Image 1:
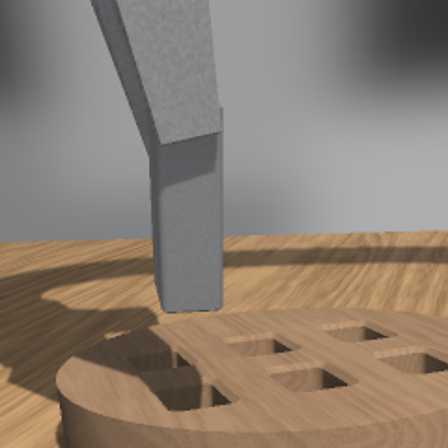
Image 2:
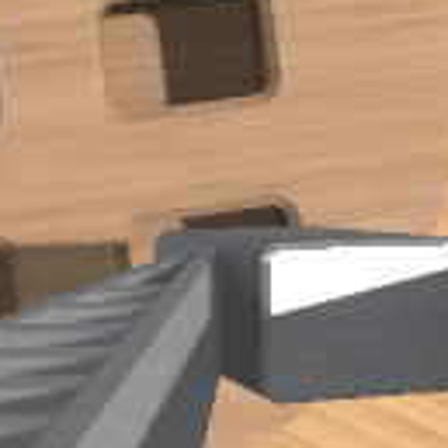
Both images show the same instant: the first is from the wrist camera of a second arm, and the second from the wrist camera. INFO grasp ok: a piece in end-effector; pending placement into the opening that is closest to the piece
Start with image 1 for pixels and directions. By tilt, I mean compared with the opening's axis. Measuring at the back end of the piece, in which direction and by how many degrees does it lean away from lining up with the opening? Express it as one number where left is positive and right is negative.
-3°
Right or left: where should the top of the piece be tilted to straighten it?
left
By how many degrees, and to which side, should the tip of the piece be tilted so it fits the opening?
3° to the right
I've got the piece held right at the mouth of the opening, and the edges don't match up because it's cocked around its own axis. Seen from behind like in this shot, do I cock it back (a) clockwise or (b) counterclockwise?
b
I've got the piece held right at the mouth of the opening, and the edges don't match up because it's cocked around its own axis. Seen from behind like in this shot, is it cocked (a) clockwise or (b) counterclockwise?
a
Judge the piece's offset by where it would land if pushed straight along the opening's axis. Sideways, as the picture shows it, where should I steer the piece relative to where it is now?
Further left
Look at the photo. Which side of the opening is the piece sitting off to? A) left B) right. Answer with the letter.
B
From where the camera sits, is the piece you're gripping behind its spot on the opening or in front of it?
In front
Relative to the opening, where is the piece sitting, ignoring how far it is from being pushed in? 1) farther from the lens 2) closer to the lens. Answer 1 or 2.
2
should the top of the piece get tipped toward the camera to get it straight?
no
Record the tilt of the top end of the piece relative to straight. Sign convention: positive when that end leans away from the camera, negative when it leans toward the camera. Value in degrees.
-11°
